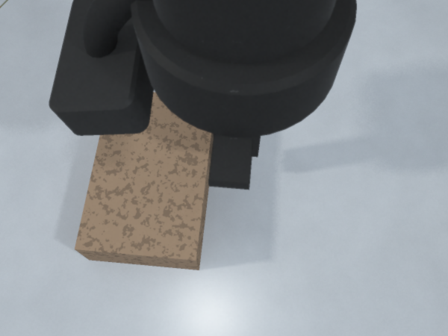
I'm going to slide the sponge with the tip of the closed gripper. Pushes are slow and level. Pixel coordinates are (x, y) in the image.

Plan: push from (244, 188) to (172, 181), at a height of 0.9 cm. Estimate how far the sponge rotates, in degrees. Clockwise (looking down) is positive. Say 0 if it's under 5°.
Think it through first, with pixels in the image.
In the image, it goes mostly left.
The center of mass is at (153, 176). Projected to the push's height, it's at (154, 180).
The push's line passes through the center of mass.
Pushing left, through the center of mass, slides it with almost no turn.
Answer: 0
